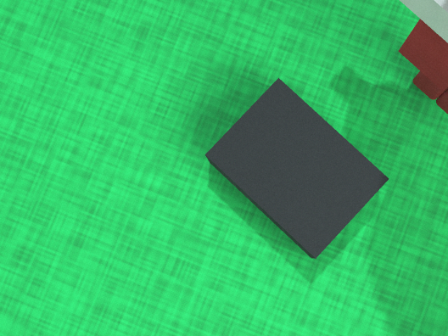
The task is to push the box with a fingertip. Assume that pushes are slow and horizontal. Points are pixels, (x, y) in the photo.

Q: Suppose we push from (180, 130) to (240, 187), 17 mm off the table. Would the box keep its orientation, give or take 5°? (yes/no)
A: no
